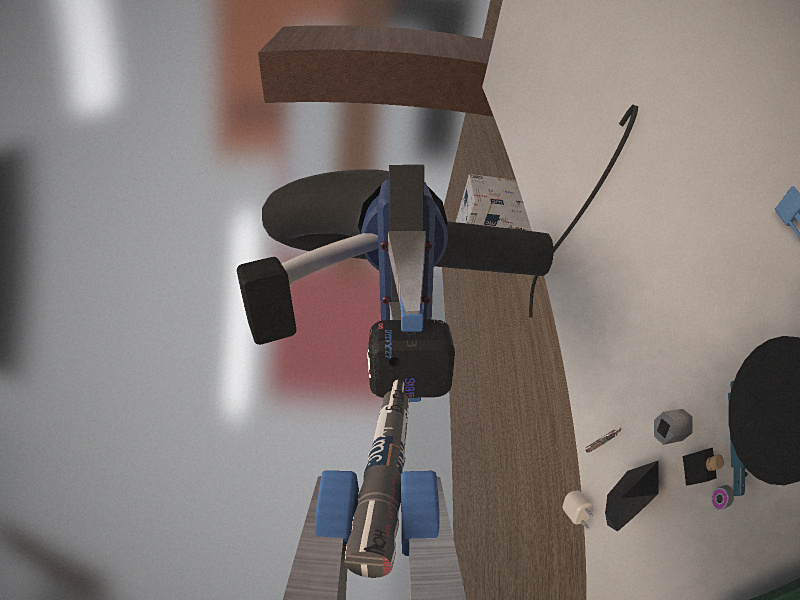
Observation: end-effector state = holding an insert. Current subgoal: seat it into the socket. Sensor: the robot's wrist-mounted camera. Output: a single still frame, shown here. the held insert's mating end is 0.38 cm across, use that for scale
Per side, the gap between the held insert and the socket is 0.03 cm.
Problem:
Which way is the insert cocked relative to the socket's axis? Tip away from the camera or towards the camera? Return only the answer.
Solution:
away
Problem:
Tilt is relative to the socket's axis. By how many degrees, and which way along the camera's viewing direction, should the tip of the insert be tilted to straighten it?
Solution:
15° toward the camera
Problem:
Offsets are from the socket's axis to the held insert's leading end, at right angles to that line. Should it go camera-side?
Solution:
Yes.
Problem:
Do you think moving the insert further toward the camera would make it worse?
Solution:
No
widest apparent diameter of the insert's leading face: 11 px
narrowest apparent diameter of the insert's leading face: 10 px
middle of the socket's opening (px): (394, 362)
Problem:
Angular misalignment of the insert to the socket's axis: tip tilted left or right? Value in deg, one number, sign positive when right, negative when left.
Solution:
5
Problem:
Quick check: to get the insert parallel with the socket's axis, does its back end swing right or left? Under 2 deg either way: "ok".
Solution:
right
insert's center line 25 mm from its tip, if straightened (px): (399, 441)
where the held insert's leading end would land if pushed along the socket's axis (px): (398, 366)
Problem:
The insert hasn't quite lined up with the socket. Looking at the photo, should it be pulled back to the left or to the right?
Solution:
It should be pulled back to the left.
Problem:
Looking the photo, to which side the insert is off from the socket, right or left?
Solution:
Right
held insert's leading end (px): (398, 384)
